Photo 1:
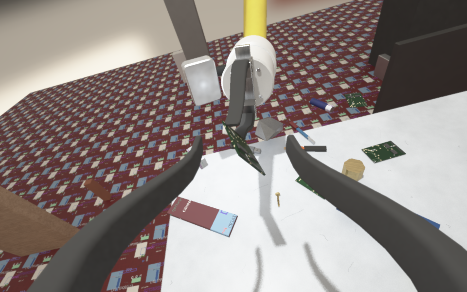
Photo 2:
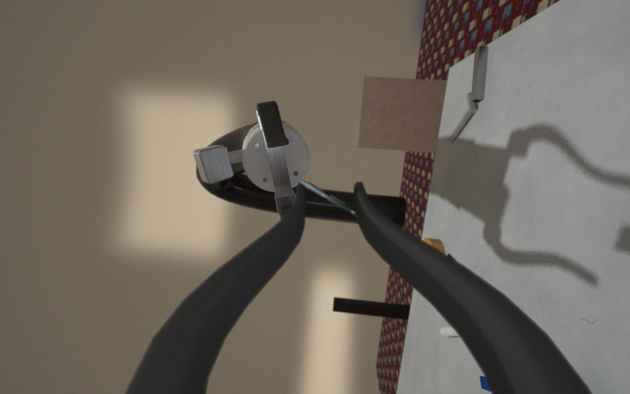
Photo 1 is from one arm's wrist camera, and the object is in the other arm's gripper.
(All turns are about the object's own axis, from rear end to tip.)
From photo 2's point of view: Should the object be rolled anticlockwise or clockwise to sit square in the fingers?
anticlockwise
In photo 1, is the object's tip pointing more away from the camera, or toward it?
toward
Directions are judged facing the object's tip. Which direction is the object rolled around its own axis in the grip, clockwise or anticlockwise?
anticlockwise
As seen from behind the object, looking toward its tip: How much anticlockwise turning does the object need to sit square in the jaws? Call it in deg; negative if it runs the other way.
32
